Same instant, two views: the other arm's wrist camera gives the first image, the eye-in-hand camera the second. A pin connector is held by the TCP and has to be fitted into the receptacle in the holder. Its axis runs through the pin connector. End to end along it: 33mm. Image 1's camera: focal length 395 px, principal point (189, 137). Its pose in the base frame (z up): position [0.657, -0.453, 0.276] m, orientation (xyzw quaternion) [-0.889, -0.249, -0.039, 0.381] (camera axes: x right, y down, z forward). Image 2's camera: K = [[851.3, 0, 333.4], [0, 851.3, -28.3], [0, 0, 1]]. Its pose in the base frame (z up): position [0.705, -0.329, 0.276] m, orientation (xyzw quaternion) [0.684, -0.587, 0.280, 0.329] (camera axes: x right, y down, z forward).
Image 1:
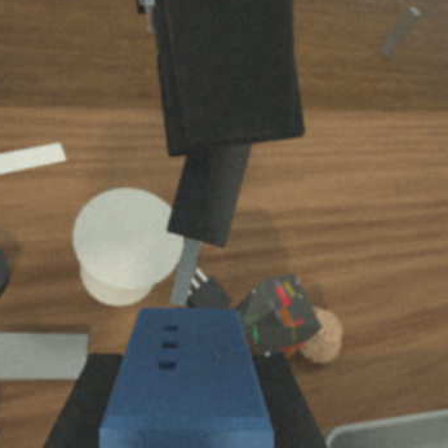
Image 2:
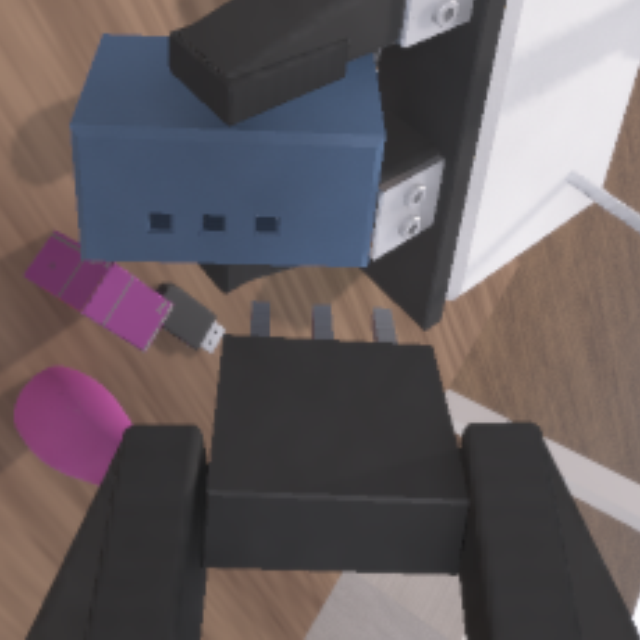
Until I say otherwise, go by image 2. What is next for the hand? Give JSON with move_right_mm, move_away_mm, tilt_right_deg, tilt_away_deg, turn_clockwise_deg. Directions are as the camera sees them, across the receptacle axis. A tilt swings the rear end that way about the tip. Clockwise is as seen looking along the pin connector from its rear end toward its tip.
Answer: {"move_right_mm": -15.6, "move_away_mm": 2.4, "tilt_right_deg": 0, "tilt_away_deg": 14, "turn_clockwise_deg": -2}

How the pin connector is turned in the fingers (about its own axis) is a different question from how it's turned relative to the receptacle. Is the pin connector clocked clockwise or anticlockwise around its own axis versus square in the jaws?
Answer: clockwise

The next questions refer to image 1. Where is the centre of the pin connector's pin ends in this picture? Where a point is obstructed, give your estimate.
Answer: (180, 285)

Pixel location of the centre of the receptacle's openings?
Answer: (169, 343)

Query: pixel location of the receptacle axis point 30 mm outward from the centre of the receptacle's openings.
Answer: (171, 202)

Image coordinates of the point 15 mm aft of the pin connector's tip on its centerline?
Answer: (202, 202)

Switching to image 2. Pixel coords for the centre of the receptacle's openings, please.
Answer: (213, 225)

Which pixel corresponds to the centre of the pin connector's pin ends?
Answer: (321, 312)

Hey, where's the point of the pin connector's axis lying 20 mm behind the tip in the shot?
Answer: (328, 428)

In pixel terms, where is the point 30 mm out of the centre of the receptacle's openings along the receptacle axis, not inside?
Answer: (192, 410)

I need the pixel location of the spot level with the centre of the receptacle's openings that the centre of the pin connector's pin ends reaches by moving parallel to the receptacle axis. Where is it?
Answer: (317, 215)

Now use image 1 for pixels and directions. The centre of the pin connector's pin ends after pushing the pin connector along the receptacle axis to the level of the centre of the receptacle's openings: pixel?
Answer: (179, 387)
